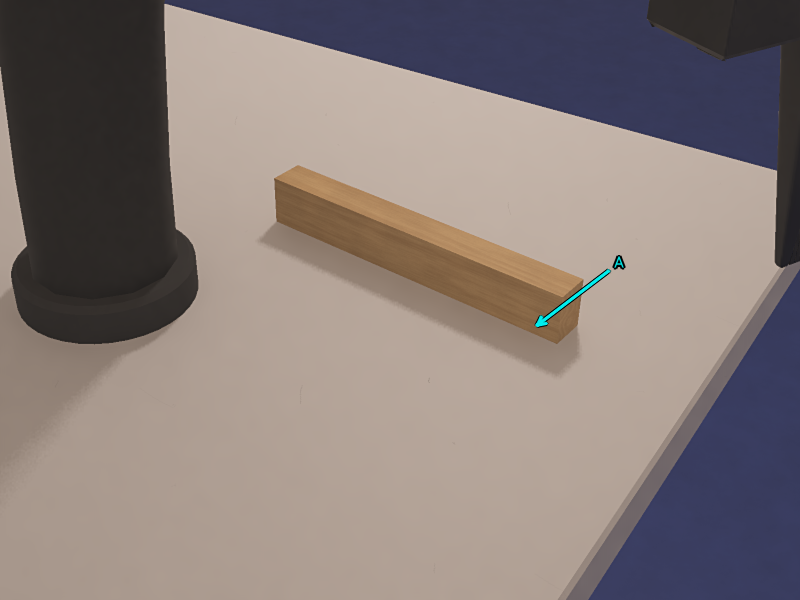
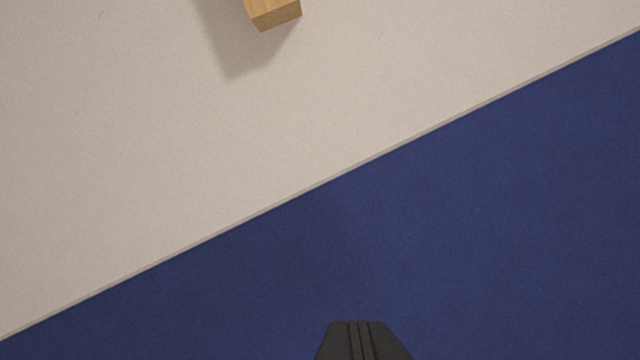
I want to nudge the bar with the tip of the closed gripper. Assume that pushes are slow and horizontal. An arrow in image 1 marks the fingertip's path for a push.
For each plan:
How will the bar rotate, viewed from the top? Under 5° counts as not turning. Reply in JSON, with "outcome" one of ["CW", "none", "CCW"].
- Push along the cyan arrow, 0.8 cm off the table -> {"outcome": "CW"}
